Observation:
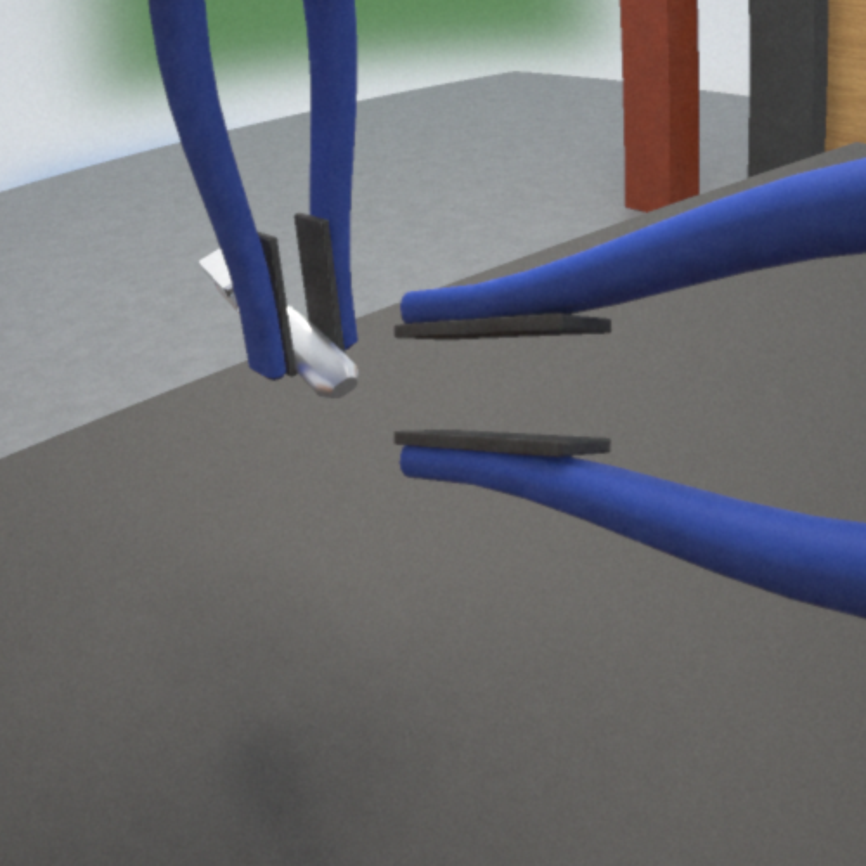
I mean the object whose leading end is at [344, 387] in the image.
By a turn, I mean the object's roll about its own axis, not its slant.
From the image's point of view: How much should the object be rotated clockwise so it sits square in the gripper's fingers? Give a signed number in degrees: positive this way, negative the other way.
19
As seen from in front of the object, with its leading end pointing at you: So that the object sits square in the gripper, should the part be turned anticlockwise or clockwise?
clockwise
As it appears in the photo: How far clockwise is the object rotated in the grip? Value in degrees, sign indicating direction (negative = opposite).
-19
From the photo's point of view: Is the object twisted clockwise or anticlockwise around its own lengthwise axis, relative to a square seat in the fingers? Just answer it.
anticlockwise
